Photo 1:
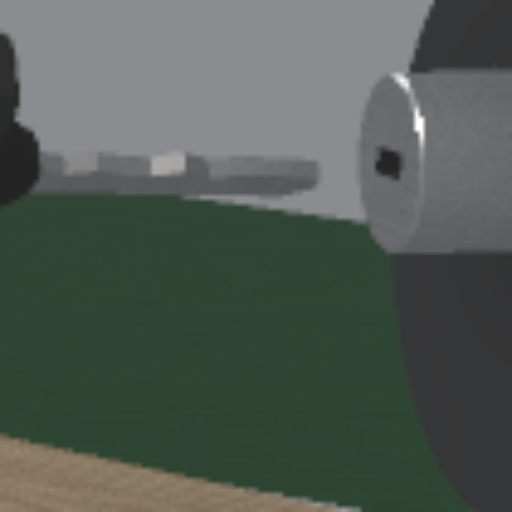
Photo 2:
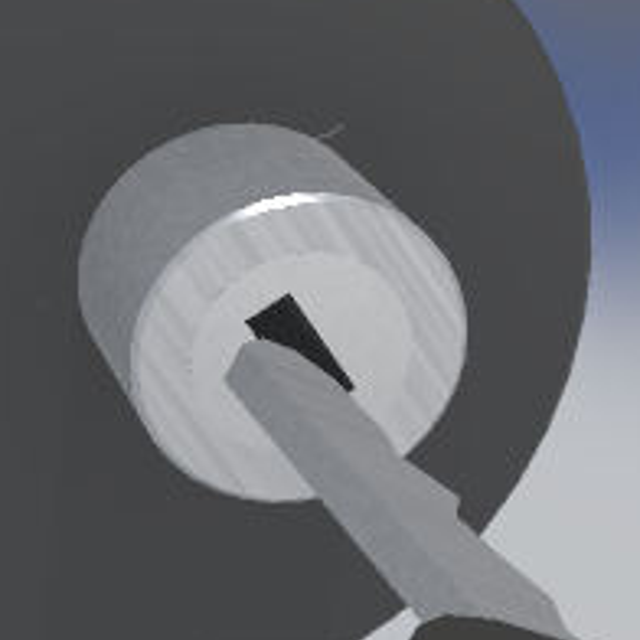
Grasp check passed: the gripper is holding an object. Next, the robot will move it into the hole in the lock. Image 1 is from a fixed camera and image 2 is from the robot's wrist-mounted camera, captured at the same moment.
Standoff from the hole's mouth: 7 mm
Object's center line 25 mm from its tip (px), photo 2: x=473, y=588
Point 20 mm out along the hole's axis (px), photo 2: x=437, y=523
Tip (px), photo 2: x=270, y=362
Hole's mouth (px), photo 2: x=300, y=354
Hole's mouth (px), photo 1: x=389, y=163
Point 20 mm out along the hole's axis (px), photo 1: x=214, y=167
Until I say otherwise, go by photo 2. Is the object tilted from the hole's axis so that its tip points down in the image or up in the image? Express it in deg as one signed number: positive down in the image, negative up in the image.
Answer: 2
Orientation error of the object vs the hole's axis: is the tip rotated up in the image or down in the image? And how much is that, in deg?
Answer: Down, 2°
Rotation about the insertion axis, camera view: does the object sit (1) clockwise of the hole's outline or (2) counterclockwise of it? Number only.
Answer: 2
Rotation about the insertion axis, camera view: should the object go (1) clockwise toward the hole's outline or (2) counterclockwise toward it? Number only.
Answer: 1
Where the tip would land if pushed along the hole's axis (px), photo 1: x=373, y=174
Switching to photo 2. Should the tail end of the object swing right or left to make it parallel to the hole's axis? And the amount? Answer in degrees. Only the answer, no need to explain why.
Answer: Left, 1°
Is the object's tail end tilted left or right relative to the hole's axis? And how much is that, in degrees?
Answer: Right, 1°
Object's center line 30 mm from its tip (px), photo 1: x=53, y=170
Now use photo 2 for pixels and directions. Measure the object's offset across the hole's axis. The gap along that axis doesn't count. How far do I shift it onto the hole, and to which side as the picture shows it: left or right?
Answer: 4 mm to the right
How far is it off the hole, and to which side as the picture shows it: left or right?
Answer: 4 mm to the left
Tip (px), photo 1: x=316, y=175
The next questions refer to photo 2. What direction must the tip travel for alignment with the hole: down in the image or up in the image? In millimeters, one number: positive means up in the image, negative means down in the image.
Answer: -3
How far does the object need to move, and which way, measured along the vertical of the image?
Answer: 3 mm toward the bottom
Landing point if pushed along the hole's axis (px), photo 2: x=233, y=314
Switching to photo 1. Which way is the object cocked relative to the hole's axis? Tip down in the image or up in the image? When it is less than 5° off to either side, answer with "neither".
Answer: neither
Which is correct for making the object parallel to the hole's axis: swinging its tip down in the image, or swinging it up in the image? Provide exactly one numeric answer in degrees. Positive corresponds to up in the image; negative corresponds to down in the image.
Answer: 2
